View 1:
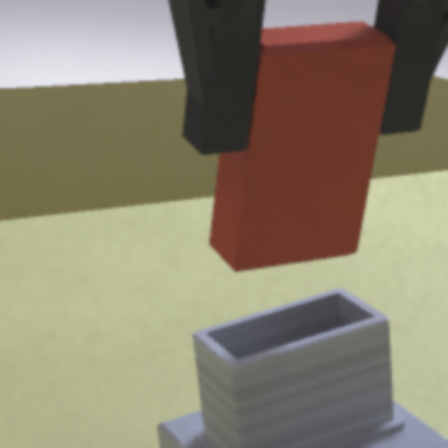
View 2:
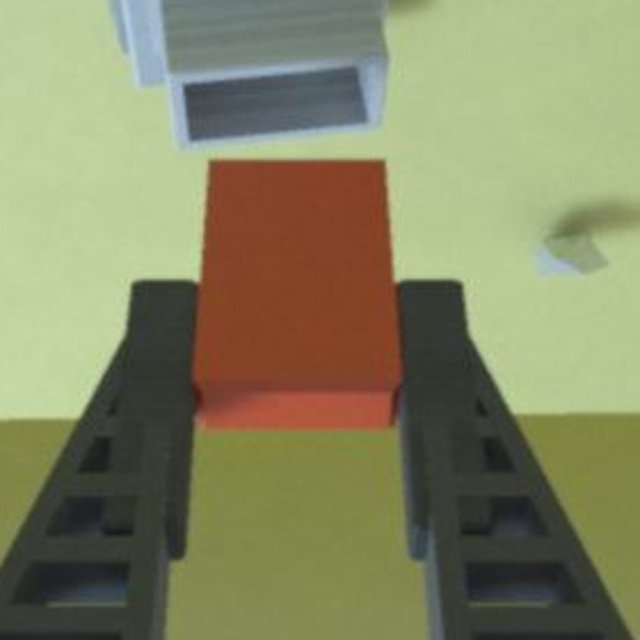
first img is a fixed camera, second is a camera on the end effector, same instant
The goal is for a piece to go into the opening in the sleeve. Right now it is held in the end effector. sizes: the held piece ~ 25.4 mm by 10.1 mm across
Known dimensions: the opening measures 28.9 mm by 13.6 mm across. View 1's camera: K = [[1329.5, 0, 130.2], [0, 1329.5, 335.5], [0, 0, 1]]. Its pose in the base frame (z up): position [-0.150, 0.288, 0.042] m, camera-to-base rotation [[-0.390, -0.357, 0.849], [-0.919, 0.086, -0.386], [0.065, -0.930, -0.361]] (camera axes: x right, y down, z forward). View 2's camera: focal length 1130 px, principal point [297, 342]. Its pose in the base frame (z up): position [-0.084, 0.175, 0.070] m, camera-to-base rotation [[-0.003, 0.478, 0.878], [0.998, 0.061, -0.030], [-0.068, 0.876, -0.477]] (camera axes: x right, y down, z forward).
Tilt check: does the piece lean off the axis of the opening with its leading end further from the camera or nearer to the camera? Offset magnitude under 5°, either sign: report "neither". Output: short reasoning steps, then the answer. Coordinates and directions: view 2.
If it were straight, the piece would be seen about 54° from end-on
It's seen about 43° from end-on
Its back end leans 54 - 43 = 11° nearer to the camera, so its leading end points further from the camera
=> Further
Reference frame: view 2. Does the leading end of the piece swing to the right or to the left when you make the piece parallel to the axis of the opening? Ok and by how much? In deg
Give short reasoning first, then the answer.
Leading end at [297, 178]
30 mm back along its center line: [297, 337]
If it were straight, that would be at [328, 358]
The difference has a component of 27.2 px to the left
At about 7.56 px/mm, that's 27.2 / 7.56 = 3.6 mm
Its back end leans asin(3.6 / 30) = 7° that way, so its leading end points to the right
=> 7° left
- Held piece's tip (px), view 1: [282, 254]
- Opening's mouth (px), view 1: [289, 324]
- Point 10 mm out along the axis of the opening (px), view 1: [285, 276]
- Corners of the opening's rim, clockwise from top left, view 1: [205, 332], [338, 292], [375, 316], [237, 359]
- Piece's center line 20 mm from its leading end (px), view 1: [297, 153]
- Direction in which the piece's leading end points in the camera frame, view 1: [-0.07, 0.84, 0.53]
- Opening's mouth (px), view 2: [279, 104]
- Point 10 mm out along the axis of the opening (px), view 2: [288, 156]
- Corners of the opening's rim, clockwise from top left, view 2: [182, 83], [375, 64], [369, 123], [188, 142]
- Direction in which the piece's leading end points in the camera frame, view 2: [0.00, -0.78, 0.63]
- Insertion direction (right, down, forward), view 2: [-0.14, -0.87, 0.47]
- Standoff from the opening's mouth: 14.8 mm
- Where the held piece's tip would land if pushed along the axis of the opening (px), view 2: [283, 101]
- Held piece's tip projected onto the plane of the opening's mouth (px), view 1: [288, 327]
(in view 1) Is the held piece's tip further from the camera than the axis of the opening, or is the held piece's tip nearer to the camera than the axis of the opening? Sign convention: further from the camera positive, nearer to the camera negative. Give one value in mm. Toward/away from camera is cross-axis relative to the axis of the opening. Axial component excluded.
-0.9
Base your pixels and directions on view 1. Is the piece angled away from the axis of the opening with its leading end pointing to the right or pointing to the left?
Left
